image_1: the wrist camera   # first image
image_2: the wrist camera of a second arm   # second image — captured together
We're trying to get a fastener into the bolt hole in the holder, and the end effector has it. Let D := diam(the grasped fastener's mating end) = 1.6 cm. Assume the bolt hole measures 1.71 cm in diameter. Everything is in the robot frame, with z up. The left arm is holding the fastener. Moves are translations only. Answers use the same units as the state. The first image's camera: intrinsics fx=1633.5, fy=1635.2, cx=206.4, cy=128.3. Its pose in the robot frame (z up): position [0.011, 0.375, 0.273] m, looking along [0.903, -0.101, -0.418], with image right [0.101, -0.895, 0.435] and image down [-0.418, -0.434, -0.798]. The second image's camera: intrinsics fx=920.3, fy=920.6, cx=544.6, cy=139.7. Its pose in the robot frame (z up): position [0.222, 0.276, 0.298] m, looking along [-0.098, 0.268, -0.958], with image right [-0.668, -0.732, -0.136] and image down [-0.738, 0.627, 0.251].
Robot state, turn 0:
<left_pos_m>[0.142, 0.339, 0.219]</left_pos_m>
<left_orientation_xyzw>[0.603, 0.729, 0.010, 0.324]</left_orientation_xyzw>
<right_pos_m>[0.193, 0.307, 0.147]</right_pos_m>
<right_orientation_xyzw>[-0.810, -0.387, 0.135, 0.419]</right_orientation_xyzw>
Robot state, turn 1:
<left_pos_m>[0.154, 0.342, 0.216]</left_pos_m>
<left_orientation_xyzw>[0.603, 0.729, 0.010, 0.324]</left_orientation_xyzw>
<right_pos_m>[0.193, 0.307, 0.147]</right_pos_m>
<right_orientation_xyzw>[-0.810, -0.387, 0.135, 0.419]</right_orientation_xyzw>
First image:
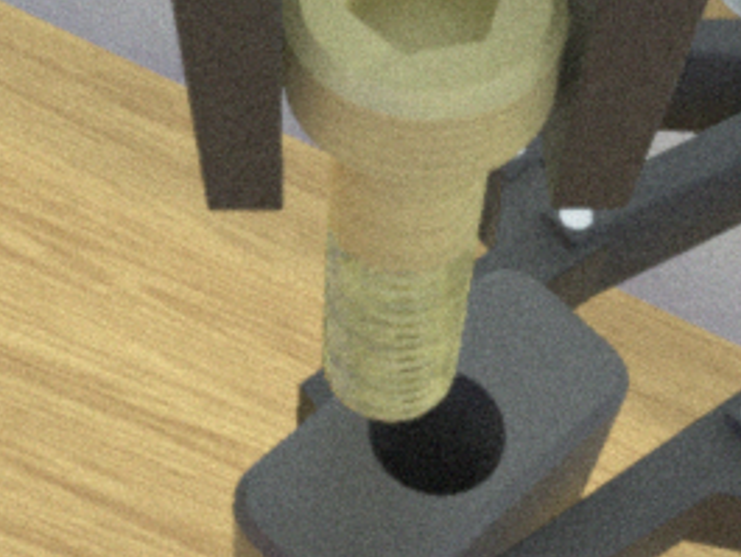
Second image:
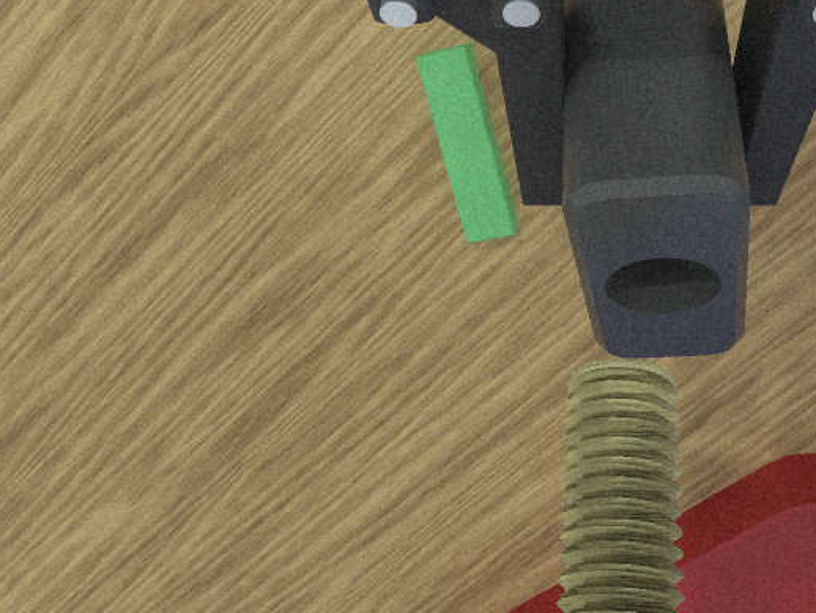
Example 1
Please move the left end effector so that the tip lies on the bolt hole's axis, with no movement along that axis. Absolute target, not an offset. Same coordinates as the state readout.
[0.152, 0.335, 0.218]

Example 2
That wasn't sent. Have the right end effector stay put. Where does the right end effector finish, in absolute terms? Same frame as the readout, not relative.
[0.193, 0.307, 0.147]

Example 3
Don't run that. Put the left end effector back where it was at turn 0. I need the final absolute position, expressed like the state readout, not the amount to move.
[0.142, 0.339, 0.219]
